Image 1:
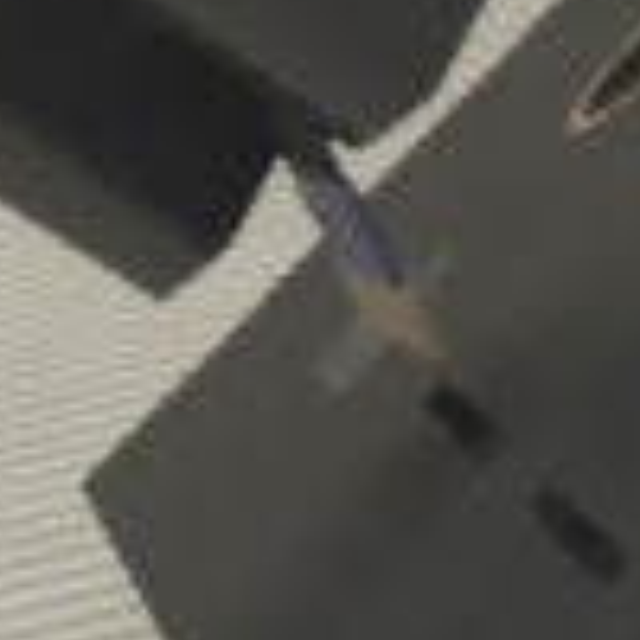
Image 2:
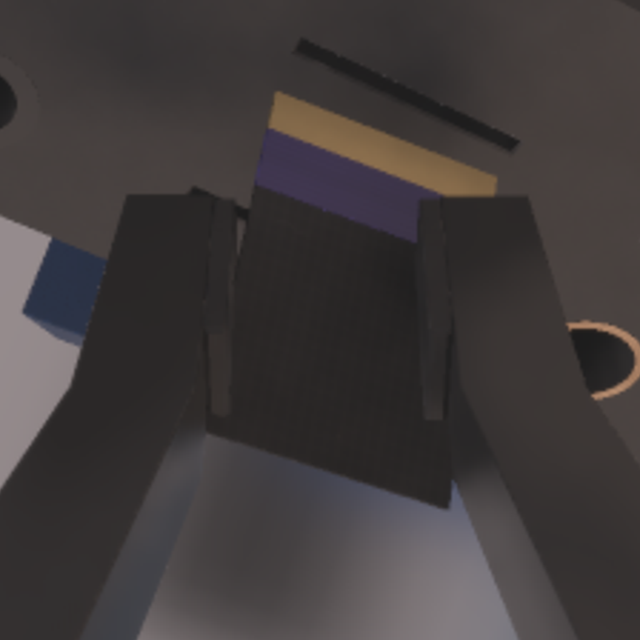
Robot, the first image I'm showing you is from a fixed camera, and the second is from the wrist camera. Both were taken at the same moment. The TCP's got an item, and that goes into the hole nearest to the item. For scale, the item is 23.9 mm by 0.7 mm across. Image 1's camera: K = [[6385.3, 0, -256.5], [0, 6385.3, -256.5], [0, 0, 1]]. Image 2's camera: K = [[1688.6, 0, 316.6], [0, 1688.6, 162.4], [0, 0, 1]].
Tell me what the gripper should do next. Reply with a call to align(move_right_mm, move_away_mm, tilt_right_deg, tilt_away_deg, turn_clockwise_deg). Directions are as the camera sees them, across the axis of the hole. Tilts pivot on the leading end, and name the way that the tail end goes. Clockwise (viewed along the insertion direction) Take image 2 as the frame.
align(1.9, 0.0, 6, -17, 2)
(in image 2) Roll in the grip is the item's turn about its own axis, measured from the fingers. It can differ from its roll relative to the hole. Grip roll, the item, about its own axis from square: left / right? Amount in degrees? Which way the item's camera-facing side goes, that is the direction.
right, 24.7°
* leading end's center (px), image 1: x=405, y=339
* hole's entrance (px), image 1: x=462, y=420
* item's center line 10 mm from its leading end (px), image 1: x=317, y=174
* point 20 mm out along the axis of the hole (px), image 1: x=198, y=160
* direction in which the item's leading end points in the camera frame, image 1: [0.47, 0.88, 0.00]
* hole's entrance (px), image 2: x=409, y=98
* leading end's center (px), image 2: x=387, y=136
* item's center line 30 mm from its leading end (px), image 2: x=335, y=429
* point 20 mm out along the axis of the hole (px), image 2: x=402, y=247
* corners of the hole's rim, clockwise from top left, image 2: x=302, y=40, x=520, y=142, x=510, y=153, x=294, y=52
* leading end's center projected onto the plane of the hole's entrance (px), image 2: x=389, y=97
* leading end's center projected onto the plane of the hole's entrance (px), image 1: x=479, y=412
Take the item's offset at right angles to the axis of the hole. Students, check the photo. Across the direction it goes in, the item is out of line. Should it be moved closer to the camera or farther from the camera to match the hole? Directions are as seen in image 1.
Farther
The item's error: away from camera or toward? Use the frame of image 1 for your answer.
Toward the camera.
